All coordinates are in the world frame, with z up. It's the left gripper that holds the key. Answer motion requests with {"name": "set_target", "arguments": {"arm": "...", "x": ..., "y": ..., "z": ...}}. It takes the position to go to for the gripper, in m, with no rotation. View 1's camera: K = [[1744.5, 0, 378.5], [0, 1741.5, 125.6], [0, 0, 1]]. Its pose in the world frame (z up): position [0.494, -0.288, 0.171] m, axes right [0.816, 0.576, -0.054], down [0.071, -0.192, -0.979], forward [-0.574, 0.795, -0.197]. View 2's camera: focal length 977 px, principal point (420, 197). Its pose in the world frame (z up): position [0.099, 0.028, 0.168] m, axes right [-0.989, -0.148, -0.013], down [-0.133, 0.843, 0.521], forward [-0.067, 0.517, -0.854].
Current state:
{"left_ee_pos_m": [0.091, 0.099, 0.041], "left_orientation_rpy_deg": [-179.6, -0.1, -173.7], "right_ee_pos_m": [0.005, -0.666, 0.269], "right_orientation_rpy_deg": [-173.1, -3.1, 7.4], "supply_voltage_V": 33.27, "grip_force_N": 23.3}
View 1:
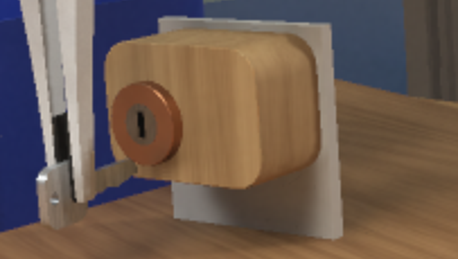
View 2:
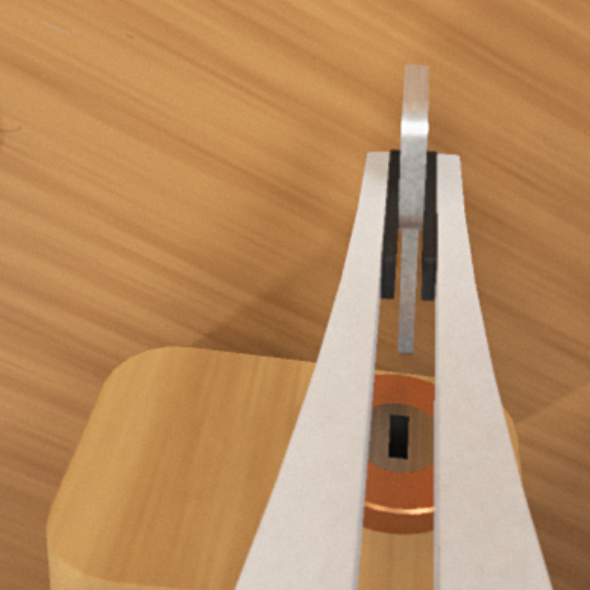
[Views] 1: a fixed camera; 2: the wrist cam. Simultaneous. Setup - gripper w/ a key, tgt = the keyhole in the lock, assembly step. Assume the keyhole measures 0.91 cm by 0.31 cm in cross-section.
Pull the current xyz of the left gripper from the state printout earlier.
[0.091, 0.099, 0.041]
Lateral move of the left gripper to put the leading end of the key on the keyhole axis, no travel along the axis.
{"name": "set_target", "arguments": {"arm": "left", "x": 0.091, "y": 0.099, "z": 0.055}}
